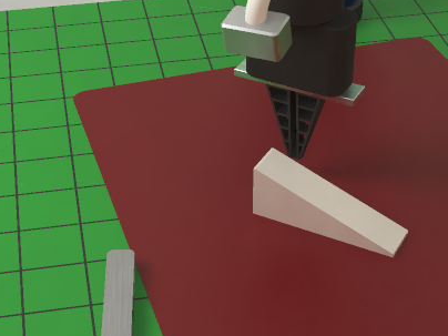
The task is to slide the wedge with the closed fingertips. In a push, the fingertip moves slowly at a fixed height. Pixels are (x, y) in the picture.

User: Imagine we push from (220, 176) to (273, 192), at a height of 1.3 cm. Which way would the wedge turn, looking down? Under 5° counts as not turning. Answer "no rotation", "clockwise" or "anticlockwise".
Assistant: no rotation
